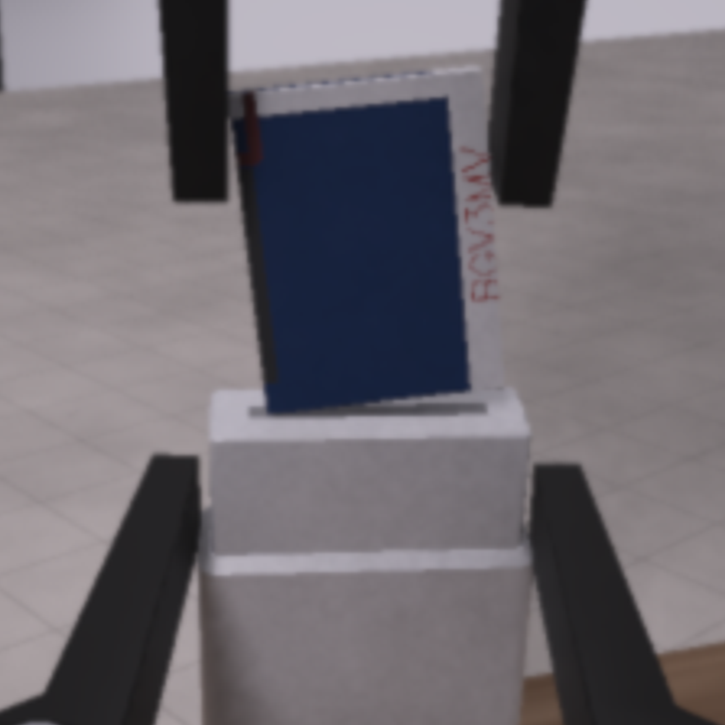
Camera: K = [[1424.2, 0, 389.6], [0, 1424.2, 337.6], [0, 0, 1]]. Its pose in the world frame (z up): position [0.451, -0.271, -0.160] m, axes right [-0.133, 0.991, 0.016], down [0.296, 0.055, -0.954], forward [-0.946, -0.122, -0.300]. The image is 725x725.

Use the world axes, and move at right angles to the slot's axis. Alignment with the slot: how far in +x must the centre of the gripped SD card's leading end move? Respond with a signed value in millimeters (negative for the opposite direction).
-0.8
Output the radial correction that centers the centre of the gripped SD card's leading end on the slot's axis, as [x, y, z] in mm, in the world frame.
[-0.8, -1.8, 0.2]
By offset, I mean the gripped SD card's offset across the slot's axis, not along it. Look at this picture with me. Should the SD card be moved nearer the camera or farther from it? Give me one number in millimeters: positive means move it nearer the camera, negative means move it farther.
-1.1 mm
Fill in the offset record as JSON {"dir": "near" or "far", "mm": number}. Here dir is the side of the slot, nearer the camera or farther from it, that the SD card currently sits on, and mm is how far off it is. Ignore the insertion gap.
{"dir": "near", "mm": 1.1}
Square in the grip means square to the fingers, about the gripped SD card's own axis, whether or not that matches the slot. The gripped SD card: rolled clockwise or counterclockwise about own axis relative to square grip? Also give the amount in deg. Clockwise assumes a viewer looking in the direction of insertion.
Clockwise, 1°
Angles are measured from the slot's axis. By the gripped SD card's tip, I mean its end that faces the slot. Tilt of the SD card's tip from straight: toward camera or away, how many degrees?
Toward, 8°
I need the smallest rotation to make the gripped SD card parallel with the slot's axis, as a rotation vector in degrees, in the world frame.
[-8, 7, 1]
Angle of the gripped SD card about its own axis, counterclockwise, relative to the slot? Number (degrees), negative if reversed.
0
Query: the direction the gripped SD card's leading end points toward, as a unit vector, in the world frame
[-0.01, 0.10, -0.99]
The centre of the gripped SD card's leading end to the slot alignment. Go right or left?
Left
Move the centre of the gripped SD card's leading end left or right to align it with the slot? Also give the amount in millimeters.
Left, 1.7 mm
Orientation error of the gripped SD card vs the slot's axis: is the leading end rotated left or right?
Right
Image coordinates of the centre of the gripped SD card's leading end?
(385,398)
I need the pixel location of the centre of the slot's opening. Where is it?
(368,410)
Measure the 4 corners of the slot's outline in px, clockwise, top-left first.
(248,406), (485,403), (489,414), (248,418)
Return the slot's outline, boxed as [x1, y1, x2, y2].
[248, 403, 489, 418]
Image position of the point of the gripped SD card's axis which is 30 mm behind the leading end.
(356,101)
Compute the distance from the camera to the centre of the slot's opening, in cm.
14.6 cm
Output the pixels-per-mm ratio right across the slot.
9.8
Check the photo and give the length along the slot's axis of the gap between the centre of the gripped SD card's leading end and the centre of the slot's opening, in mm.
2.0 mm
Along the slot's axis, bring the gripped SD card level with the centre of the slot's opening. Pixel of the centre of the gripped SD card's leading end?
(384,416)
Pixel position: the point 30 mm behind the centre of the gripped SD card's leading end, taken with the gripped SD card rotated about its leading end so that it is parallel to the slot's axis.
(396,109)
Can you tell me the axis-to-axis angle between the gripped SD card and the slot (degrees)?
11°
